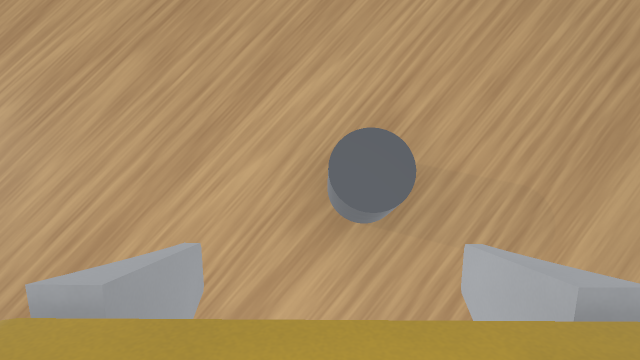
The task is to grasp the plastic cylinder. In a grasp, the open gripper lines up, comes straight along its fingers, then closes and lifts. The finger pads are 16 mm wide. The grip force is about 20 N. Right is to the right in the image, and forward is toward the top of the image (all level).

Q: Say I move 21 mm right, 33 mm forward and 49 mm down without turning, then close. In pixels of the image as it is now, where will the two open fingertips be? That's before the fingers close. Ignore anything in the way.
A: [283, 191] and [467, 192]

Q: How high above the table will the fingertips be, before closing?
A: 37 mm

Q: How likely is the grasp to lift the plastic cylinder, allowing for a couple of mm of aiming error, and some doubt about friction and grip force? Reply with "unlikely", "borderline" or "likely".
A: likely
